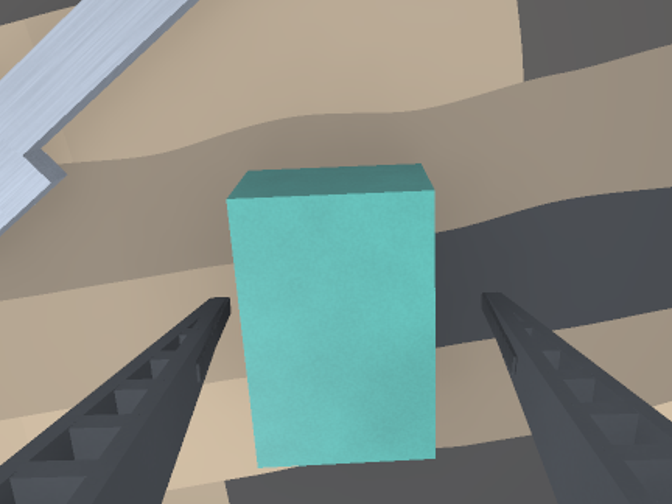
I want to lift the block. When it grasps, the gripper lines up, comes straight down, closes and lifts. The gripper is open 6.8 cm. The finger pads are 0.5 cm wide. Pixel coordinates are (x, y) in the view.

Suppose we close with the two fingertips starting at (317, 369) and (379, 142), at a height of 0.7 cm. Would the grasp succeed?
No
